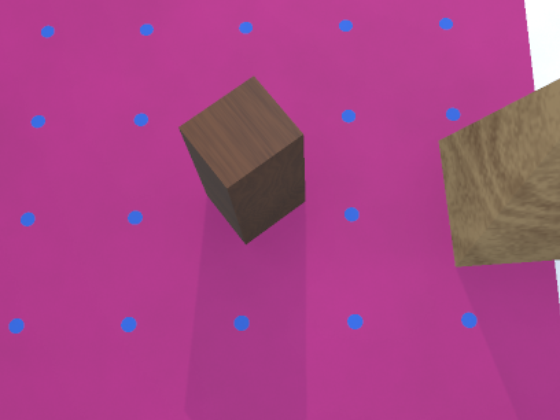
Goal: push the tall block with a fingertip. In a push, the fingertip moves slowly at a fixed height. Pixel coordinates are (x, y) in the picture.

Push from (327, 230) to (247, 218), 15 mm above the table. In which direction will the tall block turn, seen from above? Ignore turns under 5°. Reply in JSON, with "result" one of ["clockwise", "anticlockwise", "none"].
{"result": "clockwise"}
